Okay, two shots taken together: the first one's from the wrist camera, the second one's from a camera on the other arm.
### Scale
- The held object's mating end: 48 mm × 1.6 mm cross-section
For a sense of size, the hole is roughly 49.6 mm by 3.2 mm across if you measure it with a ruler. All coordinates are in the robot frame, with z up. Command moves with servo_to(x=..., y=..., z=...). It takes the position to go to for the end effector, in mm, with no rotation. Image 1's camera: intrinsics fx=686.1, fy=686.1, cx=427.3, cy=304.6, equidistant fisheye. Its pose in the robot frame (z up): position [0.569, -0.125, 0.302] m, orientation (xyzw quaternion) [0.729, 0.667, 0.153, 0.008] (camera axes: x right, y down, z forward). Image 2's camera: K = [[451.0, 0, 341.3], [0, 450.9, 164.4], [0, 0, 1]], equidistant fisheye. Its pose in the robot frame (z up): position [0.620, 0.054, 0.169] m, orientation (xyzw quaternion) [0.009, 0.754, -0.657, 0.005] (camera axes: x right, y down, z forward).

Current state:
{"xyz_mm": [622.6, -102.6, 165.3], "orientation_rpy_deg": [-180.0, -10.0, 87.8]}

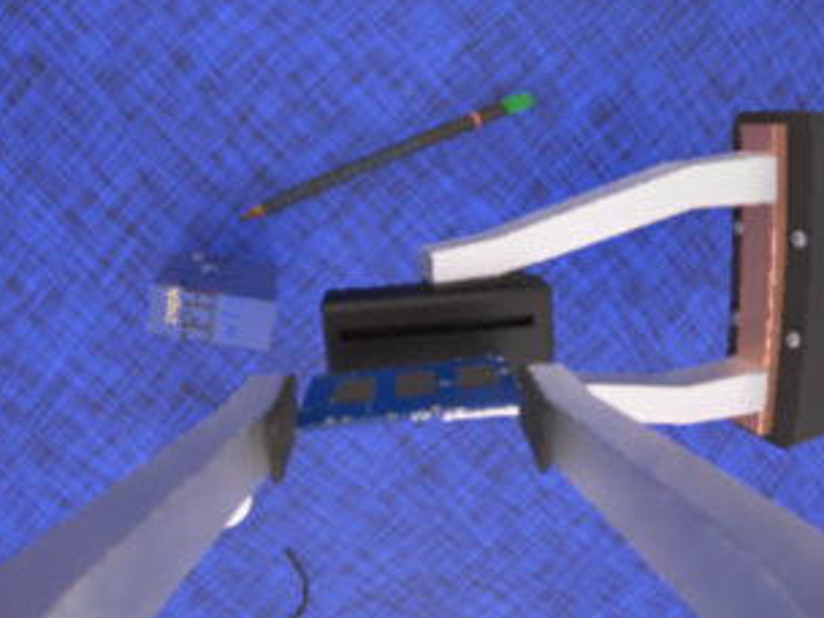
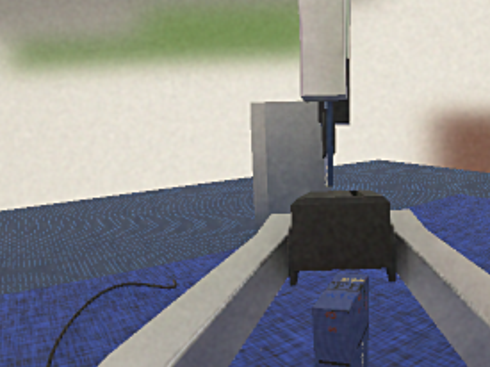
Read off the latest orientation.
[-180.0, -10.0, 87.8]

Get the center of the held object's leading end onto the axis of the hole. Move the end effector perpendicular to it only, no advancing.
servo_to(x=613.7, y=-94.4, z=166.7)
